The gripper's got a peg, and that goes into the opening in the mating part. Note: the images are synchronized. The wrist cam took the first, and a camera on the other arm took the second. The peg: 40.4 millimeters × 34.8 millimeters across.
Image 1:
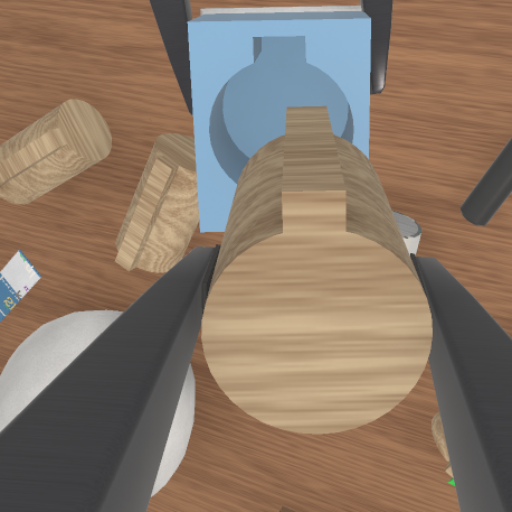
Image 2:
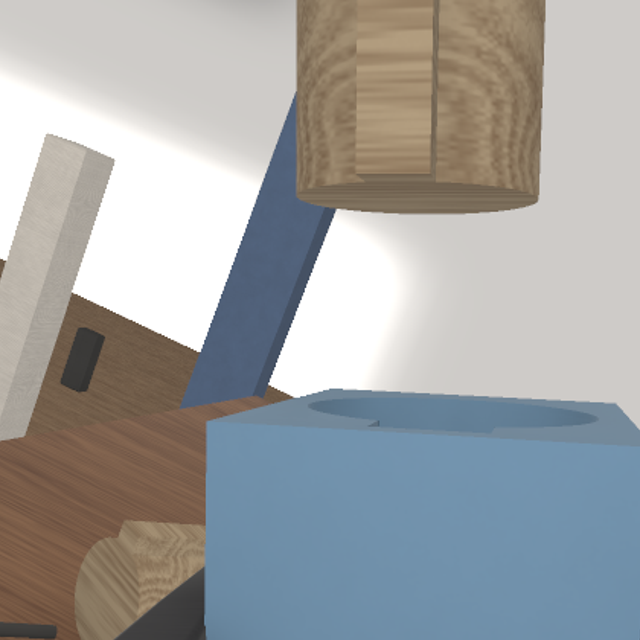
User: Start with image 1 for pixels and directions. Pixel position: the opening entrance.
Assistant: (281, 130)
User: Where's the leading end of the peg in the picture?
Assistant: (308, 202)
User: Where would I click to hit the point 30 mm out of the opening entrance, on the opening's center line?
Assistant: (275, 161)
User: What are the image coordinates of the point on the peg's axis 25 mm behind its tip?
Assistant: (311, 243)
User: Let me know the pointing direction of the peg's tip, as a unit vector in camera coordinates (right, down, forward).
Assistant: [0.02, -0.29, 0.96]
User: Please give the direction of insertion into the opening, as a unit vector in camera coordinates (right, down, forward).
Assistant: [0.04, -0.29, 0.95]
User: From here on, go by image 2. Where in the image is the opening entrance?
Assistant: (452, 410)
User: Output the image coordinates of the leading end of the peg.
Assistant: (417, 199)
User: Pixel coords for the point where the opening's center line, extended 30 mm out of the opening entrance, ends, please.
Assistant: (463, 184)
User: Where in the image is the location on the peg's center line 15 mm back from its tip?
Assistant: (419, 91)
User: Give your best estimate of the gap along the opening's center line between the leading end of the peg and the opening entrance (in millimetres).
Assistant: 29 mm
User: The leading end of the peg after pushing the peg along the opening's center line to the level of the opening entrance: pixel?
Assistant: (409, 401)
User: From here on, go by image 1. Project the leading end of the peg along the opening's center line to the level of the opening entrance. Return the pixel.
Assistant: (309, 167)
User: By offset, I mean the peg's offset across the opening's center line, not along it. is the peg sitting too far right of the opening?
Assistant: yes
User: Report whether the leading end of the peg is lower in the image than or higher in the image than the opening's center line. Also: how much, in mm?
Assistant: Lower, 10 mm
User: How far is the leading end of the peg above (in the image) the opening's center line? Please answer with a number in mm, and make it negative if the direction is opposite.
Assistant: -10
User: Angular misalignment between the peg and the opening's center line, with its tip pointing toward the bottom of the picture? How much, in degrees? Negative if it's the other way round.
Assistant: 0
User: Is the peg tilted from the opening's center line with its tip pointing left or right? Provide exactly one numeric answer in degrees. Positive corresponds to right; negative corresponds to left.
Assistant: -1
